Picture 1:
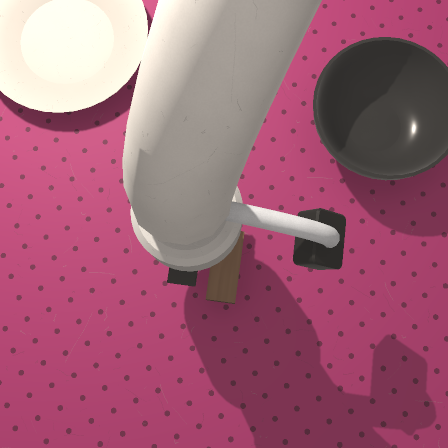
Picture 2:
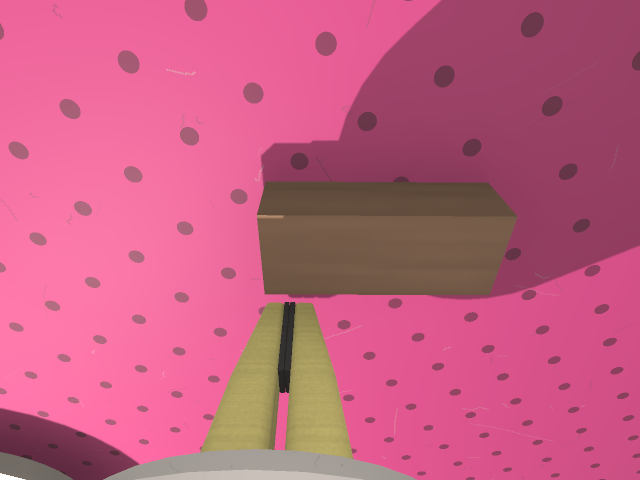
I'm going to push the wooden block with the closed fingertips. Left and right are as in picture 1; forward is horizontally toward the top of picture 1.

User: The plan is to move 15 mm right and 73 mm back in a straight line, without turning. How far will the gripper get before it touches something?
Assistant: About 36 mm
